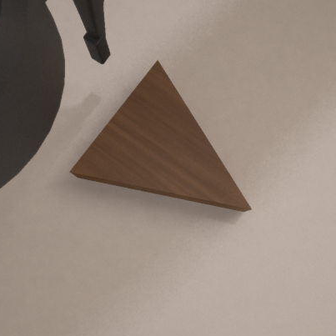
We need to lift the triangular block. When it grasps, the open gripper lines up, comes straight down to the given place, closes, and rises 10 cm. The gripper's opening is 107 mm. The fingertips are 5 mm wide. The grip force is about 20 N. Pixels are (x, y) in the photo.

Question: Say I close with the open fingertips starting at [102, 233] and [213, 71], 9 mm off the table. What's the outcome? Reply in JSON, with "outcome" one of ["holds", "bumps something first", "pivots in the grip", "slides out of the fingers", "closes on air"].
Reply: {"outcome": "holds"}
